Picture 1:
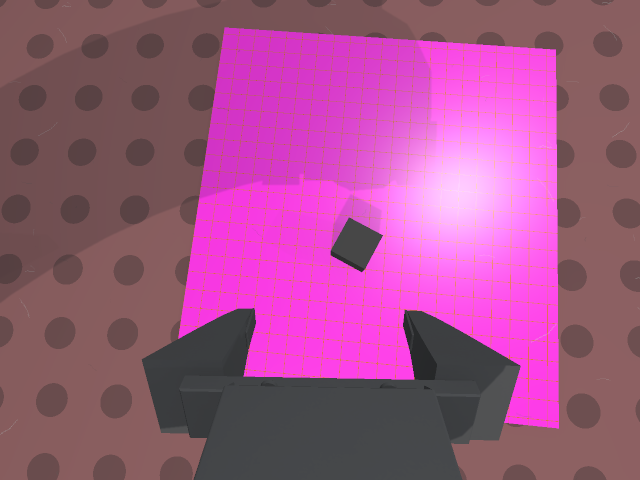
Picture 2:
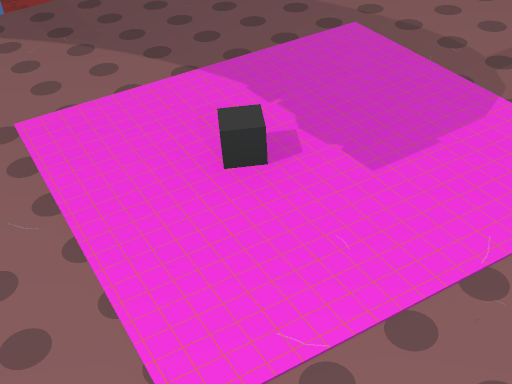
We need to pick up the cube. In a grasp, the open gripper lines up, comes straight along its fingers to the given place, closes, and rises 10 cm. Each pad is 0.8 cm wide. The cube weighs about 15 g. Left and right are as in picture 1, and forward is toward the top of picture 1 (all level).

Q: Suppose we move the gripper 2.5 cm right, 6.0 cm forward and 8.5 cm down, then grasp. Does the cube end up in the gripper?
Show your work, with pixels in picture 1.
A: Open fingertips: (320, 219) and (413, 219)
Their height above the table: 2.9 cm
Way in: clear.
Between the pads: nothing. They close 0.1 cm short of it.
Answer: No
